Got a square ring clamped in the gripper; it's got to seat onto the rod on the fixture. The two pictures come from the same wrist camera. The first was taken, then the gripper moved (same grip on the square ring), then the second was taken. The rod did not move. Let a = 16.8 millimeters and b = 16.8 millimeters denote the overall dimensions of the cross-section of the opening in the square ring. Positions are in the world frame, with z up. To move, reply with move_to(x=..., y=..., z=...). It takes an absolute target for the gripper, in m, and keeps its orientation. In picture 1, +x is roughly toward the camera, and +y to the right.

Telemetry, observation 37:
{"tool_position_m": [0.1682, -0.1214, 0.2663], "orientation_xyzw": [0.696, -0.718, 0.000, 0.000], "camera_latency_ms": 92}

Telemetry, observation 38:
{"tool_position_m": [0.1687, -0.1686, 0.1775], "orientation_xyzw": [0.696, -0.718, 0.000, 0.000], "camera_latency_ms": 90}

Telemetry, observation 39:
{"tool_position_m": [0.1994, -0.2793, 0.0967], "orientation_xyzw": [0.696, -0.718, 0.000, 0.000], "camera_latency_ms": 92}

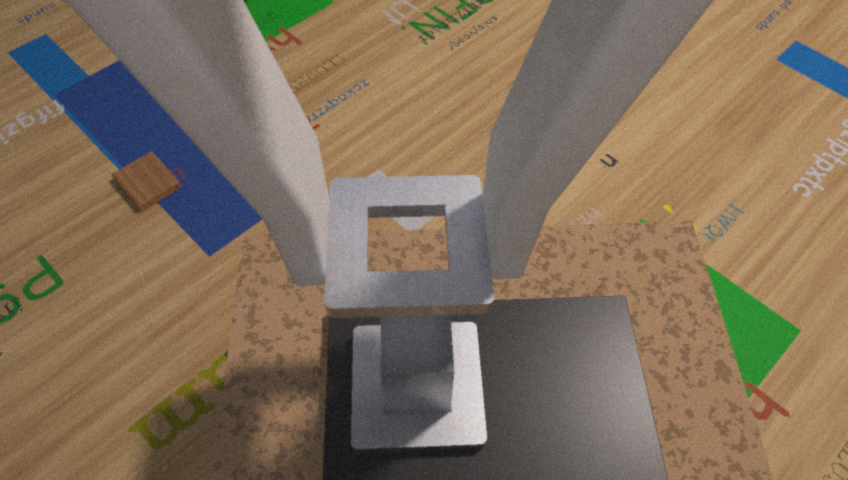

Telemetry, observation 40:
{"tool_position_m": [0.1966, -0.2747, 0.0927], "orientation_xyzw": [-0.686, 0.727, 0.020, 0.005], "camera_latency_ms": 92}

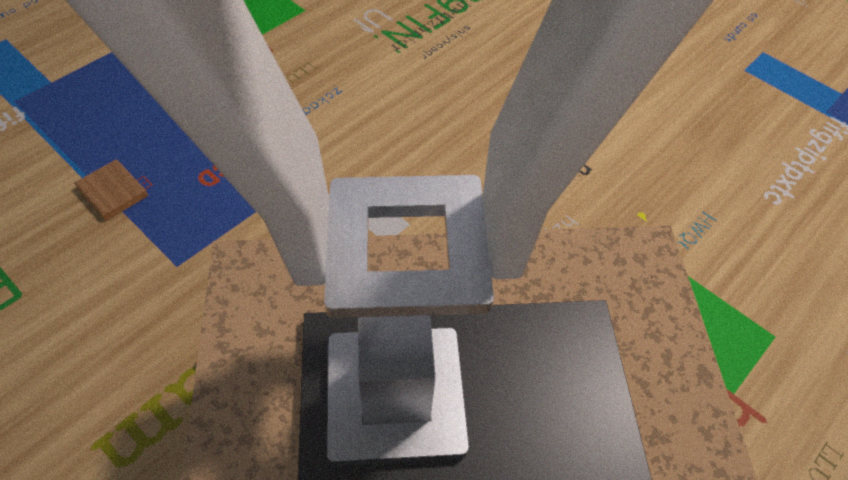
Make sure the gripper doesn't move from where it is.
move_to(x=0.1966, y=-0.2747, z=0.0927)

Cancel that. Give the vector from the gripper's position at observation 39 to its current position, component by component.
[-0.0028, 0.0046, -0.0040]

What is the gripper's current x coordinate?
0.1966
